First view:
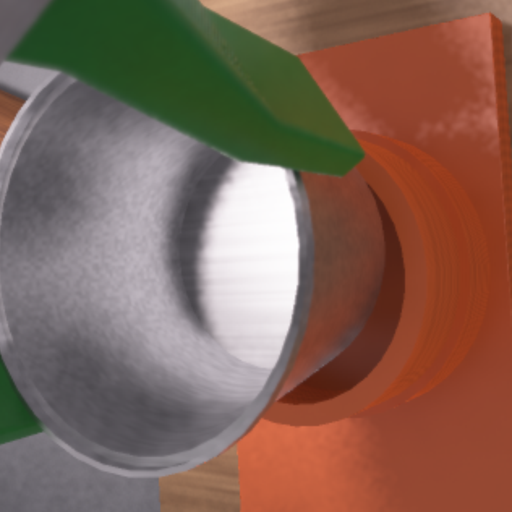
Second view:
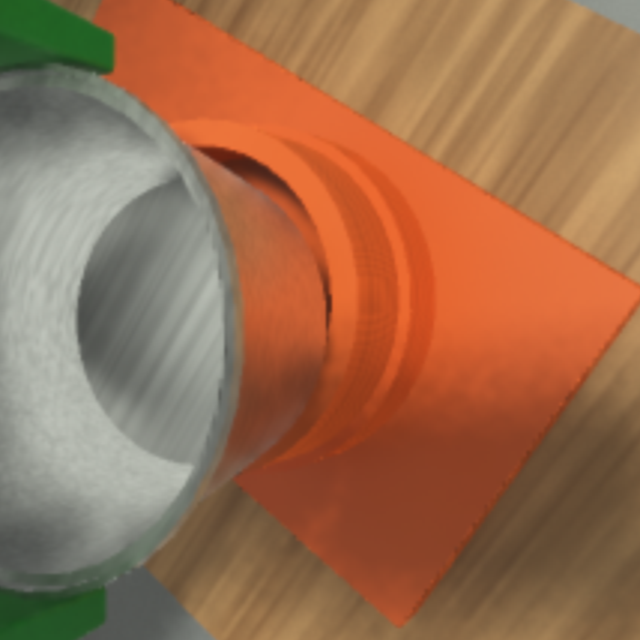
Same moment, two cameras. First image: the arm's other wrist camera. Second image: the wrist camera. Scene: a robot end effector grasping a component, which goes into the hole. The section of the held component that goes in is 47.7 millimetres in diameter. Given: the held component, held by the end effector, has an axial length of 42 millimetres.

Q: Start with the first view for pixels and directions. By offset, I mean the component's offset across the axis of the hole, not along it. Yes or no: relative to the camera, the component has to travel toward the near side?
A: No
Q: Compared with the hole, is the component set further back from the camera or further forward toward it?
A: Further forward
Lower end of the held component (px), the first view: (273, 251)
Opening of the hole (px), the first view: (287, 276)
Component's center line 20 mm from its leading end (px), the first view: (211, 253)
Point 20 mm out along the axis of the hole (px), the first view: (228, 281)
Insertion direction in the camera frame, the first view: [0.52, 0.01, 0.85]
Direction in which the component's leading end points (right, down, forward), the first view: [0.52, 0.01, 0.85]
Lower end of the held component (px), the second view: (191, 321)
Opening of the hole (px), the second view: (190, 298)
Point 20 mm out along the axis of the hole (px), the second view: (119, 299)
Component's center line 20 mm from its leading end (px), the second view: (115, 324)
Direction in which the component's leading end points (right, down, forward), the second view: [0.52, 0.01, 0.85]
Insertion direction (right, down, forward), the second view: [0.52, 0.01, 0.85]
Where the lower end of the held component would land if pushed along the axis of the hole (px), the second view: (210, 320)
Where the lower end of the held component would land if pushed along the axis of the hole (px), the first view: (289, 251)
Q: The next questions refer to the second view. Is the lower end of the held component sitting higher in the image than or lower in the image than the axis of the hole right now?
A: Lower
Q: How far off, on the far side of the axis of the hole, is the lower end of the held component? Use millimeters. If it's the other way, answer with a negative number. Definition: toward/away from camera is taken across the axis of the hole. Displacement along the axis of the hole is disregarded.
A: -3.7
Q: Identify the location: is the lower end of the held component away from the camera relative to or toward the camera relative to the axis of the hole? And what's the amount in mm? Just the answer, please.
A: 3.7 mm toward
